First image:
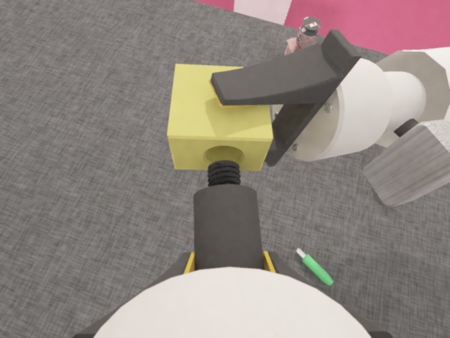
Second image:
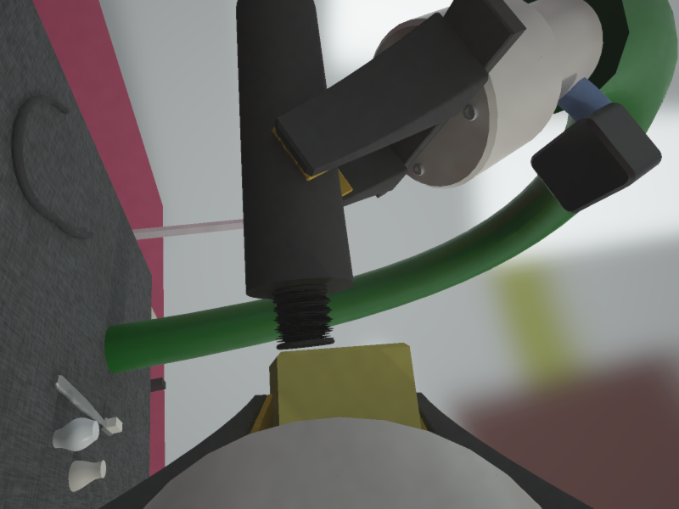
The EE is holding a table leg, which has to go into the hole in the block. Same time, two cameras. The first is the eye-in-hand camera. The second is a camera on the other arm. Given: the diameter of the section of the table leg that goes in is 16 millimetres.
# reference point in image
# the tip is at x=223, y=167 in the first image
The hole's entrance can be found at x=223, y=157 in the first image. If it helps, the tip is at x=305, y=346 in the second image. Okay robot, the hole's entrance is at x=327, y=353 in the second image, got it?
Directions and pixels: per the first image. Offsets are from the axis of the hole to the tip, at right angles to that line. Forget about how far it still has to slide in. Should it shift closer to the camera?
Yes

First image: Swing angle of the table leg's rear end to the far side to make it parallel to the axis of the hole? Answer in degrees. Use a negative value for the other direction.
-2

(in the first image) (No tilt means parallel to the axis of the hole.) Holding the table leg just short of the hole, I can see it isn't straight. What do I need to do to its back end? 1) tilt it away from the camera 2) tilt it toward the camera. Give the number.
2

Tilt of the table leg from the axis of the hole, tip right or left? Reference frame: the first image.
Left

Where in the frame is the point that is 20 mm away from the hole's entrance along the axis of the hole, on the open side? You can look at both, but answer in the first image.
x=223, y=196

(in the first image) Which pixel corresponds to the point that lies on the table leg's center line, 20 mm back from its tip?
x=225, y=206

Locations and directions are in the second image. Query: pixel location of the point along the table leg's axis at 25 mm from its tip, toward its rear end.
x=297, y=254

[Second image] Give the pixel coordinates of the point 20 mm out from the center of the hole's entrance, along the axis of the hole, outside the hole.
x=321, y=280

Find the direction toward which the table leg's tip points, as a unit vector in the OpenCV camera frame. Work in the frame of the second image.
[0.11, 0.96, -0.25]

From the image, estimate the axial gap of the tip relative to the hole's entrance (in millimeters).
2.2

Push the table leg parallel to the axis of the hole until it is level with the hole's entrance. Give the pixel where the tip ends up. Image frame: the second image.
x=306, y=355

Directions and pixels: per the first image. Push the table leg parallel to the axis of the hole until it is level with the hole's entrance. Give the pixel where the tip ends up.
x=223, y=163
